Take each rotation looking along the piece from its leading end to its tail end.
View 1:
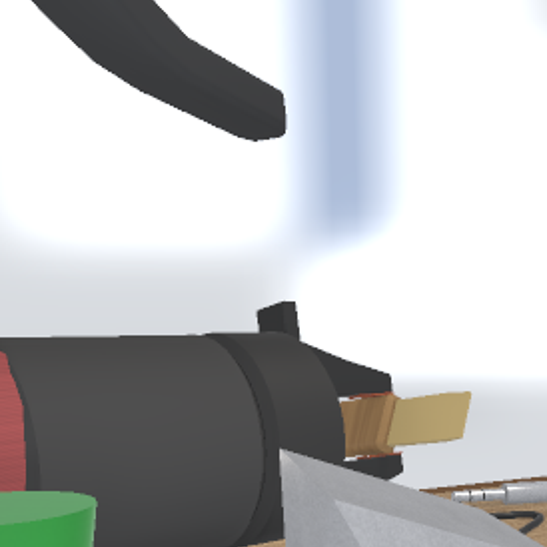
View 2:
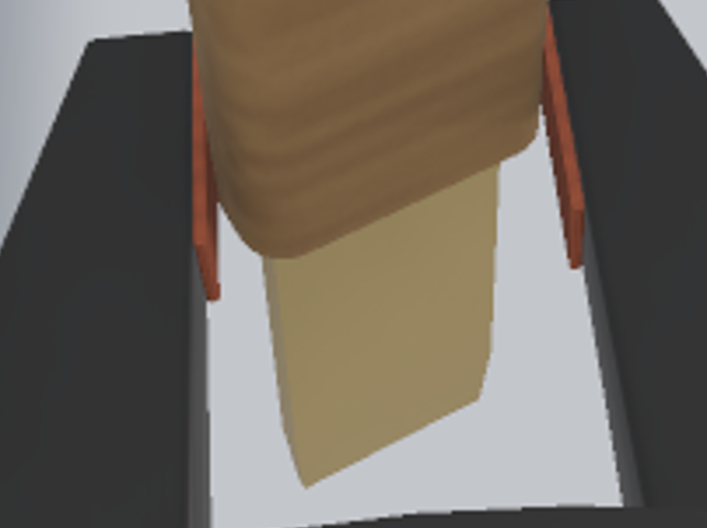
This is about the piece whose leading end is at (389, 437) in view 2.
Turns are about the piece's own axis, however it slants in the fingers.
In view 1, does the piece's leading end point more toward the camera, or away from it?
toward

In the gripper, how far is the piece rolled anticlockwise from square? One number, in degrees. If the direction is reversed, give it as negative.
-25.0
